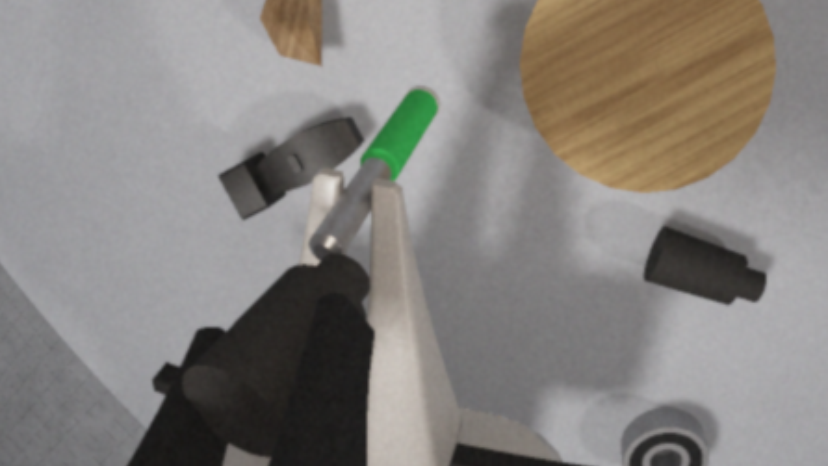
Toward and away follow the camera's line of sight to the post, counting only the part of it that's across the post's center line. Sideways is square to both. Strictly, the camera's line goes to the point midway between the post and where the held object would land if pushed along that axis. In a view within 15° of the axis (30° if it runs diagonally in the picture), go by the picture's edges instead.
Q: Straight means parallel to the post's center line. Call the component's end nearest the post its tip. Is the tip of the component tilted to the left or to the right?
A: The tip is tilted to the right.

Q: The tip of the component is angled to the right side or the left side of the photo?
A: It is angled to the right side.

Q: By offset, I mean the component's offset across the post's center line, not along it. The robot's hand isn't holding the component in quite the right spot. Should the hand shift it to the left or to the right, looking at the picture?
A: It should shift it to the left.

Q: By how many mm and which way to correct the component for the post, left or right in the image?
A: 6.4 mm left

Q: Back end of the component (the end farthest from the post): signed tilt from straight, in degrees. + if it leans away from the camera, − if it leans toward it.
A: 4°
